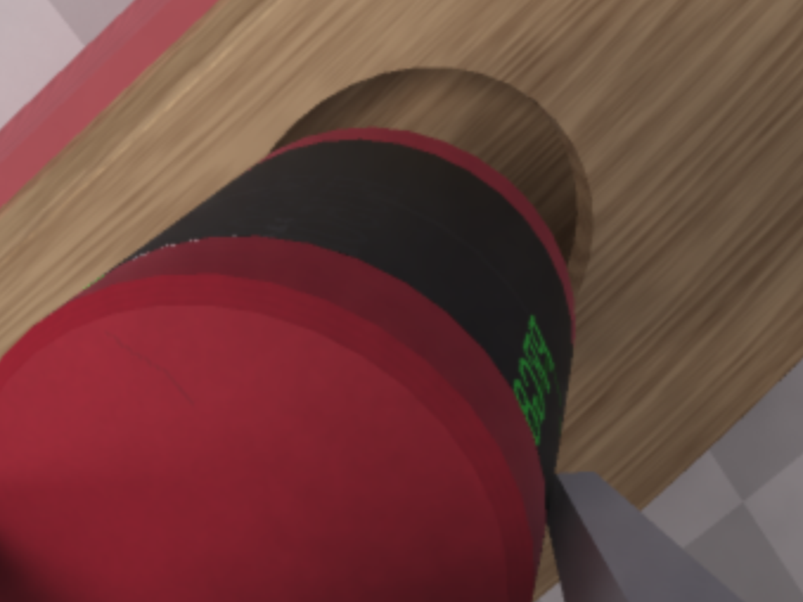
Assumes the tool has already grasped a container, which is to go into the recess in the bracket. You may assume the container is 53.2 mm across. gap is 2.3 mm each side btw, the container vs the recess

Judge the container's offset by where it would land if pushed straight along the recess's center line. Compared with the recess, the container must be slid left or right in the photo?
Right
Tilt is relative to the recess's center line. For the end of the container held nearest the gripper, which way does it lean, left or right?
left
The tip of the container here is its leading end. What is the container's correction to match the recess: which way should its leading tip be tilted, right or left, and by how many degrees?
Left, 24.0 degrees
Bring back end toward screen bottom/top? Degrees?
Toward screen bottom, 3.9°
